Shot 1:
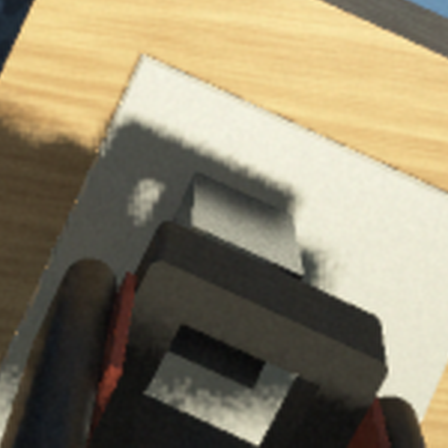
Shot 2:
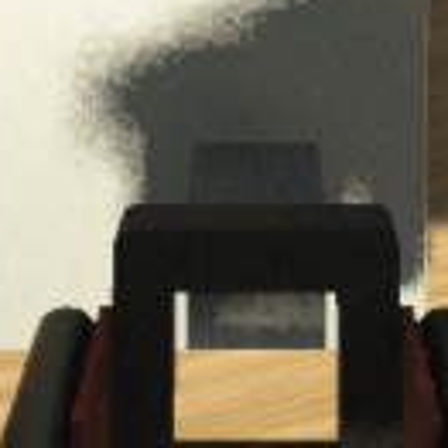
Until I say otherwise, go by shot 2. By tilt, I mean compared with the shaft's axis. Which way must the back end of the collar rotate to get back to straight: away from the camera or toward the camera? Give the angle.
Away from the camera, 11°
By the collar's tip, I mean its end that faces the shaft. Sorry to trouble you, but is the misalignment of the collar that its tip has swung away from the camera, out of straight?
Yes
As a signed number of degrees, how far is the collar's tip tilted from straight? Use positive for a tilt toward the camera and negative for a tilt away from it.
-11°
